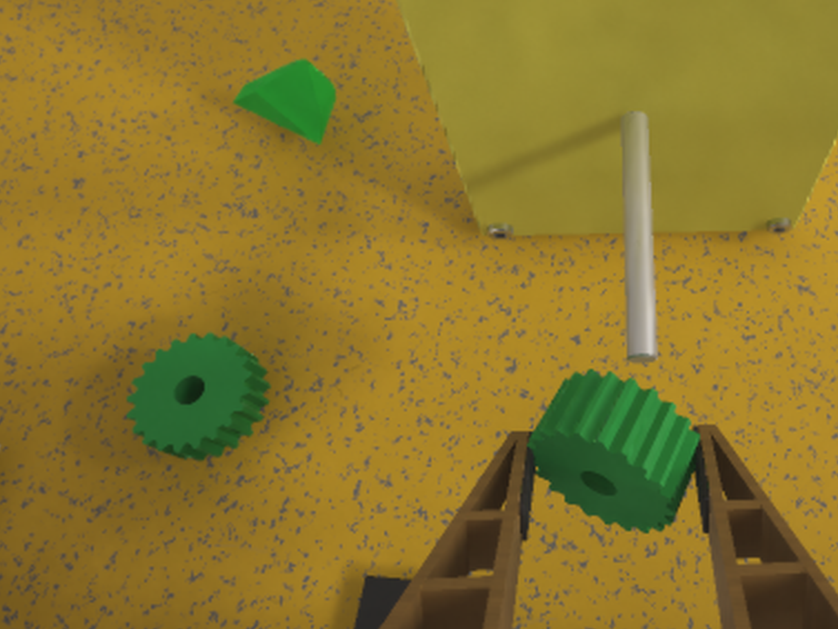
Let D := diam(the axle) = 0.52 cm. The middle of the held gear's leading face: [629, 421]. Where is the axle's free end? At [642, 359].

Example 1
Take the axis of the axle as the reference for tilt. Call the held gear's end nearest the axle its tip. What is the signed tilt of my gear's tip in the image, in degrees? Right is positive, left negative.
25.3°
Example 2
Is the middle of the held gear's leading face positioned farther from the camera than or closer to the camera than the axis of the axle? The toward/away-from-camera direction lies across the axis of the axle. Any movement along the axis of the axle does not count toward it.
Farther
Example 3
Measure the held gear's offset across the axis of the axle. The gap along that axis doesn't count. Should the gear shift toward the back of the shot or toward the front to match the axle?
Toward the front
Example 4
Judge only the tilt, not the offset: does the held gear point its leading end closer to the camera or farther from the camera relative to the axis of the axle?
Farther
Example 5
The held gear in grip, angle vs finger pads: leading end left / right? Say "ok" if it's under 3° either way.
Right
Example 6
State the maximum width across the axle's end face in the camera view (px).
31 px
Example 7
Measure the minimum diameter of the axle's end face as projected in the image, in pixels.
8 px
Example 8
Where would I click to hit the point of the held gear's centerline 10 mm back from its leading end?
[602, 476]
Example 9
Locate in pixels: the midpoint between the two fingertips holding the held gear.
[614, 444]
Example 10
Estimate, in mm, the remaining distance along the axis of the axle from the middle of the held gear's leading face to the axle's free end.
9.2 mm
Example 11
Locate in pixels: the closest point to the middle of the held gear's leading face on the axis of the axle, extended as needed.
[644, 418]
